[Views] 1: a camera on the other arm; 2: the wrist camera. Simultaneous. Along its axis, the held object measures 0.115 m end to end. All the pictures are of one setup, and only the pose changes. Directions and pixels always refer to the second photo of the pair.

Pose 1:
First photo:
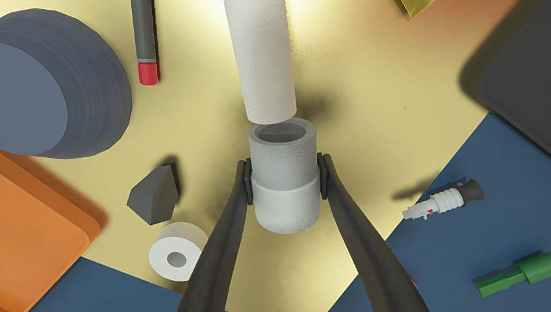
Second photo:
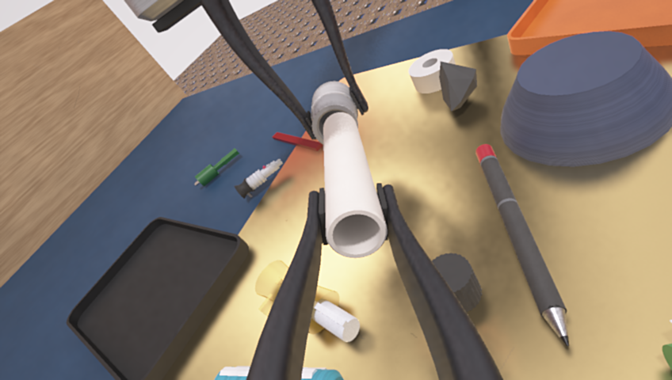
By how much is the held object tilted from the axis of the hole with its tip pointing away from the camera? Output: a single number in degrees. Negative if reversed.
5
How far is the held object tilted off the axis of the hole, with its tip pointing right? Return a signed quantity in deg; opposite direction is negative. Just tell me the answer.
-1
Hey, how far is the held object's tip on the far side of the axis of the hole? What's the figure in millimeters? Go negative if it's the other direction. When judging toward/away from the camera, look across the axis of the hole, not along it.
-2.0
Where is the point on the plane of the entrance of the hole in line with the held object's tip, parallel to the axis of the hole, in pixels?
(339, 123)

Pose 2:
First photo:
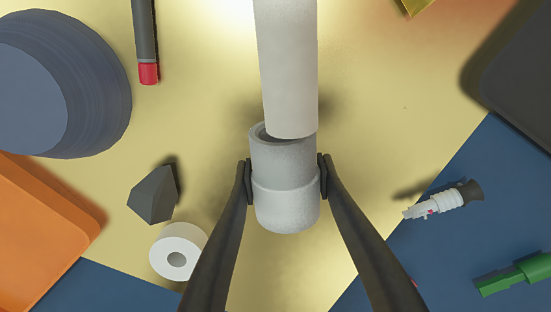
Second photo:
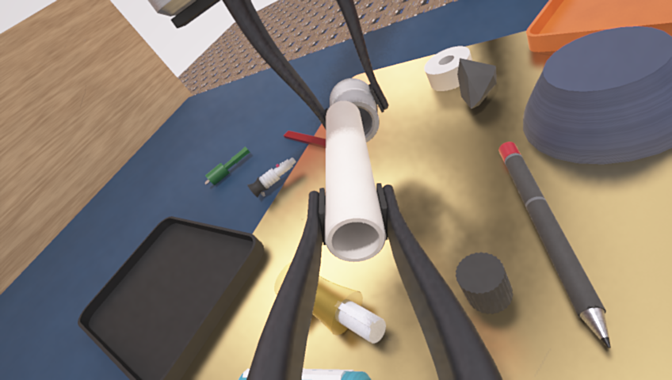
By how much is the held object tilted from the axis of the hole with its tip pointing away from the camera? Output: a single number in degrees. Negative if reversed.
0
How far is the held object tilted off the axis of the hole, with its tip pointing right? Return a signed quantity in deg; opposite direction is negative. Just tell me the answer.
0
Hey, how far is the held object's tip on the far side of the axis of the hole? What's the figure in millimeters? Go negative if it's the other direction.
-7.7
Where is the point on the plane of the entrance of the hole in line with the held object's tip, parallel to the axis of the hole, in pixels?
(342, 114)

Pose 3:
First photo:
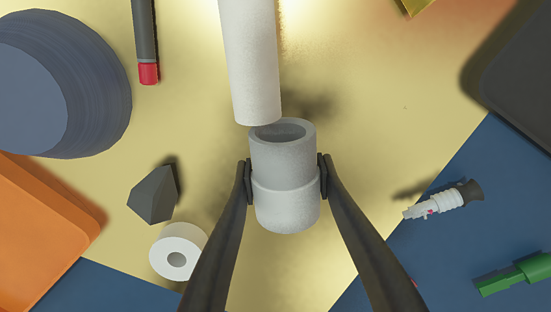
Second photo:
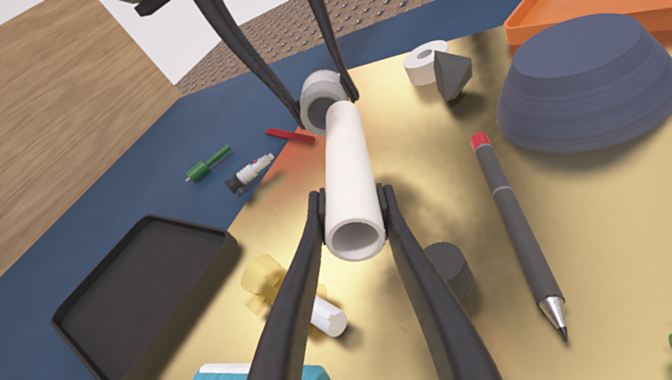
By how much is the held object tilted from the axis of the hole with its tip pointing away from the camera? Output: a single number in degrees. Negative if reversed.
-1
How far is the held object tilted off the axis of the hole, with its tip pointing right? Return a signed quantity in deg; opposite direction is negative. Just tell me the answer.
0
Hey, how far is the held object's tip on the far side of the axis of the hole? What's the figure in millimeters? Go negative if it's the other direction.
0.5
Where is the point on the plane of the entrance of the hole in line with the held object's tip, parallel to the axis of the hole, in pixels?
(342, 114)

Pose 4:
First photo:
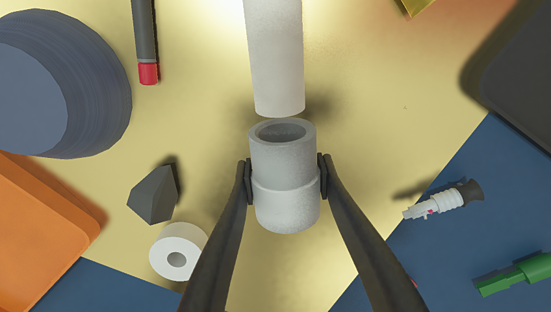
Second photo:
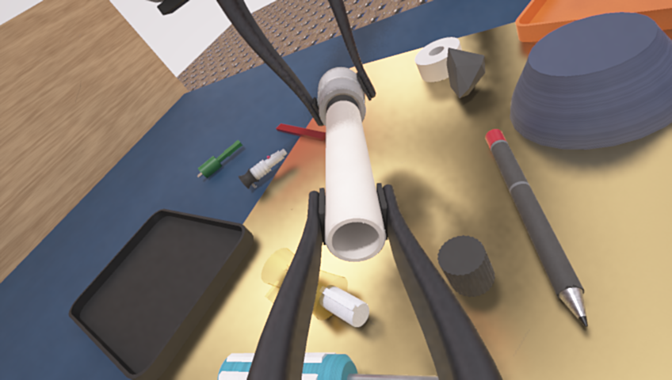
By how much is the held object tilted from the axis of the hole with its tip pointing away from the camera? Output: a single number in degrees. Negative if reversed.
0
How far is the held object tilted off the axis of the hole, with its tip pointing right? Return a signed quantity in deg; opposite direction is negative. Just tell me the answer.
0
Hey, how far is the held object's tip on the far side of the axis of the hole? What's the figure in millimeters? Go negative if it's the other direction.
0.0
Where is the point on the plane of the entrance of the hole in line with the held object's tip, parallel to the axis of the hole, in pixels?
(342, 111)

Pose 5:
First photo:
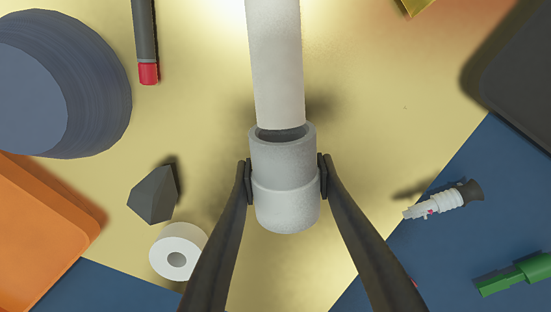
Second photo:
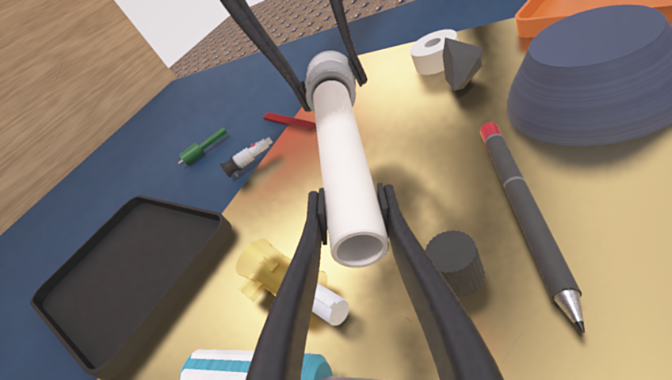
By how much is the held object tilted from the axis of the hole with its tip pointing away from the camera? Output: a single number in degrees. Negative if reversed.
-9
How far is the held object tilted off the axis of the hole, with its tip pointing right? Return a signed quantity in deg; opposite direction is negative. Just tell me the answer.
-4
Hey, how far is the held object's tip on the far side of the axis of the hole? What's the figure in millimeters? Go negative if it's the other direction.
-0.1
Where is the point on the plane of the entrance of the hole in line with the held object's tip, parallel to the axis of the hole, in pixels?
(330, 95)
